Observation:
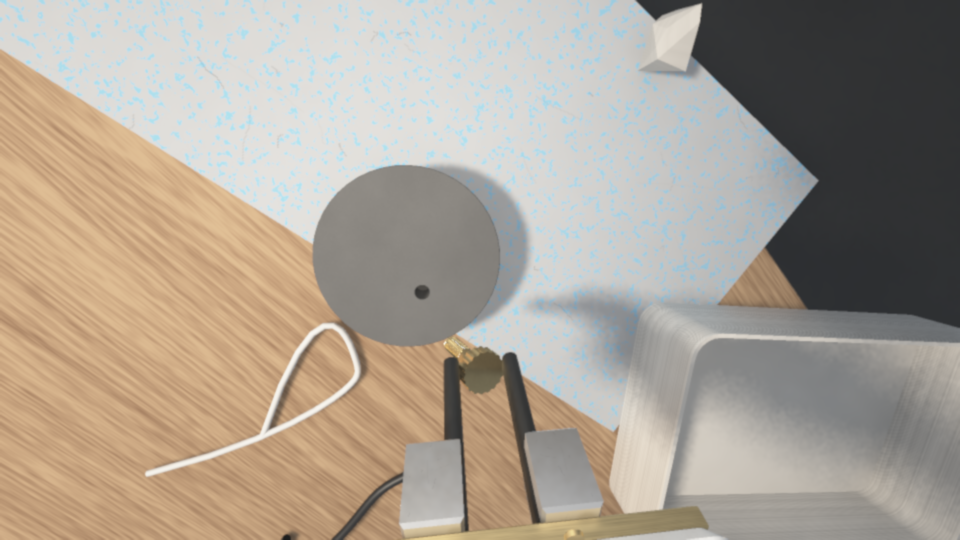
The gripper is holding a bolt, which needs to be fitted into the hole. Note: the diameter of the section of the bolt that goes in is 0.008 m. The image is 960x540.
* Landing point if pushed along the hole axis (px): (448, 317)
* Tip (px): (451, 343)
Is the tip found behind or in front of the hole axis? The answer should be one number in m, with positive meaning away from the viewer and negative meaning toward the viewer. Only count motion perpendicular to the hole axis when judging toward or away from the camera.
0.016
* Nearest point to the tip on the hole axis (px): (419, 314)
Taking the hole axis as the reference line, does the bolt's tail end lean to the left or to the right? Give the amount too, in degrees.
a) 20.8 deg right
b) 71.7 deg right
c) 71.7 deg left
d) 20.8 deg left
a
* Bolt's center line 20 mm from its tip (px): (468, 359)
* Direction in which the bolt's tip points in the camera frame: [-0.46, -0.18, 0.87]
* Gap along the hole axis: 0.039 m
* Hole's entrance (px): (422, 292)
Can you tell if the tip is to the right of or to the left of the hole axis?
Right
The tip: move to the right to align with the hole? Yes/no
No
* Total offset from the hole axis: 0.022 m
